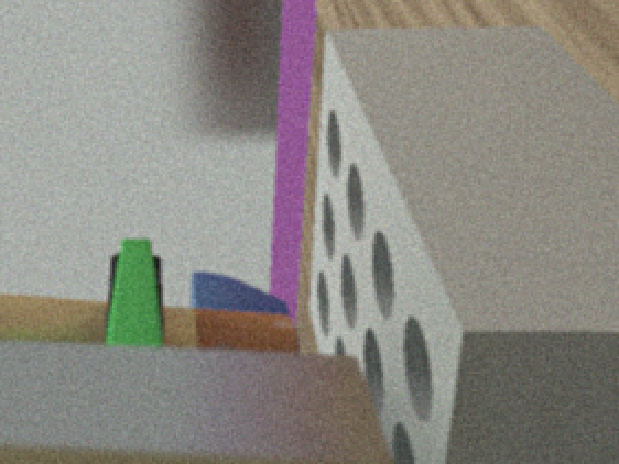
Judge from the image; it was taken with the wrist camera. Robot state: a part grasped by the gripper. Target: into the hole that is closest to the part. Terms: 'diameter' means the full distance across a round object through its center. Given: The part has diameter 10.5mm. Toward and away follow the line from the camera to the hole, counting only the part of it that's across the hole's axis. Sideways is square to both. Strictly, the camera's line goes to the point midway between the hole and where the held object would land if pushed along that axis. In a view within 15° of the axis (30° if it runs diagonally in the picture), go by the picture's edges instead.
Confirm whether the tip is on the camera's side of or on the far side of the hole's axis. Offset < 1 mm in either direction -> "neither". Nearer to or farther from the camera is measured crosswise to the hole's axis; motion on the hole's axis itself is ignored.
camera's side
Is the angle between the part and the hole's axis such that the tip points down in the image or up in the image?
down
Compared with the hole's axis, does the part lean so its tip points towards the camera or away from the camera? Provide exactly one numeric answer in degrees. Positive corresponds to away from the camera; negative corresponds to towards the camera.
7.4
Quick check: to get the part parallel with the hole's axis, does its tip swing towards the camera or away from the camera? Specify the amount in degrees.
7.4 degrees towards
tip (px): (290, 355)
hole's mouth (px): (373, 371)
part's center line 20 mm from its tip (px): (147, 344)
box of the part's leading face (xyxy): [280, 317, 300, 394]
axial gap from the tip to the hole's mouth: 11.7 mm
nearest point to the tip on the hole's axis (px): (288, 370)
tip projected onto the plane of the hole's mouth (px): (375, 356)
